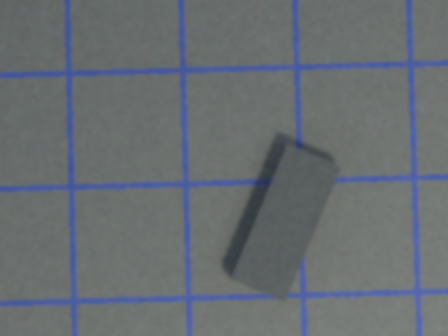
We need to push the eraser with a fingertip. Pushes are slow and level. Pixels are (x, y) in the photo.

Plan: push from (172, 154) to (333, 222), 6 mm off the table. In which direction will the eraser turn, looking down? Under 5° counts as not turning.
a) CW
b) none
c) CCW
a
